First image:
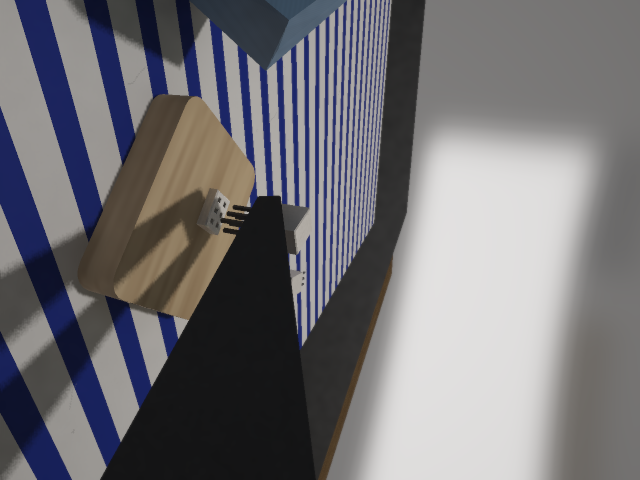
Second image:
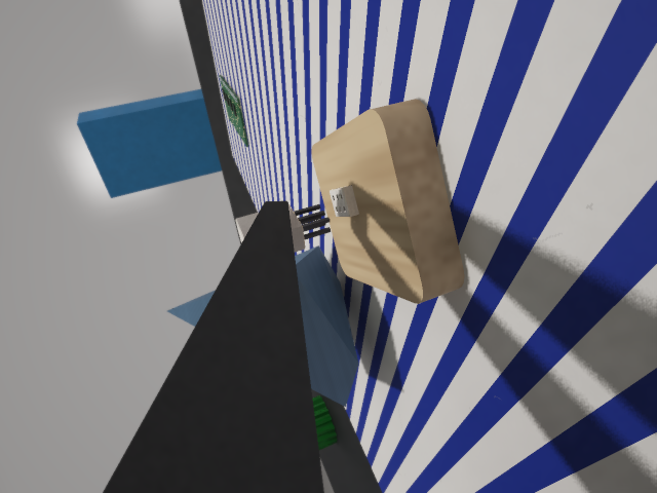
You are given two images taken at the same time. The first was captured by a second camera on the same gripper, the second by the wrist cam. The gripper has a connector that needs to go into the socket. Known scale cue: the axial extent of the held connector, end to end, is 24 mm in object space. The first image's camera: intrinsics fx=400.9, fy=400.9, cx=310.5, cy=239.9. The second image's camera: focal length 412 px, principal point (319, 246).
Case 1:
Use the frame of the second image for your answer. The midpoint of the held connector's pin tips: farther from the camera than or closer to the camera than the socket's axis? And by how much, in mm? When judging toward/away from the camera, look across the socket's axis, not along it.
1.9 mm closer

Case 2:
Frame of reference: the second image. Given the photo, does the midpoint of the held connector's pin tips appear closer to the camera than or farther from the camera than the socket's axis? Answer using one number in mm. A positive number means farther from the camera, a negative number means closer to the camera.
-1.9

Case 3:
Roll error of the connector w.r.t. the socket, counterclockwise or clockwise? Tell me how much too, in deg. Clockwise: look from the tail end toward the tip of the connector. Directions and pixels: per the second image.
33° clockwise

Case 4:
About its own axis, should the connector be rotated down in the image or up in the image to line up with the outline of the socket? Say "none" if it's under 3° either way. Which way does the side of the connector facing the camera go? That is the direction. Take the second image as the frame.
Up

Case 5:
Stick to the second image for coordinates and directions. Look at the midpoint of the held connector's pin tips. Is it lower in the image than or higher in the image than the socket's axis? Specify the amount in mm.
2.9 mm lower
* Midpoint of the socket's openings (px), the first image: (218, 212)
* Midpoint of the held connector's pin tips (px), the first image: (228, 218)
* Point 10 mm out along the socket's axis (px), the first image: (247, 217)
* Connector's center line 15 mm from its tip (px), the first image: (274, 226)
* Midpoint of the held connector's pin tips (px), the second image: (324, 217)
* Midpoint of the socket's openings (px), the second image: (338, 203)
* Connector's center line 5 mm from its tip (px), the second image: (308, 222)
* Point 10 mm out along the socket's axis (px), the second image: (306, 212)
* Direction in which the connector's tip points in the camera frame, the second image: [0.93, -0.29, 0.24]
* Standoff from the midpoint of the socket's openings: 5.7 mm
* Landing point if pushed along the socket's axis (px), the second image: (343, 212)
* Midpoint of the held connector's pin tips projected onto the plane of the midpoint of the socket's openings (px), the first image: (212, 215)

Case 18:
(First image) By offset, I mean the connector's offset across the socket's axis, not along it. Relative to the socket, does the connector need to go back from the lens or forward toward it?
Back from the lens, 3.2 mm.

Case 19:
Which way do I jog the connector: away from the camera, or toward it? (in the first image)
away

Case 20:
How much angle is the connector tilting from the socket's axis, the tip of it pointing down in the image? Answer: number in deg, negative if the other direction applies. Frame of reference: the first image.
0
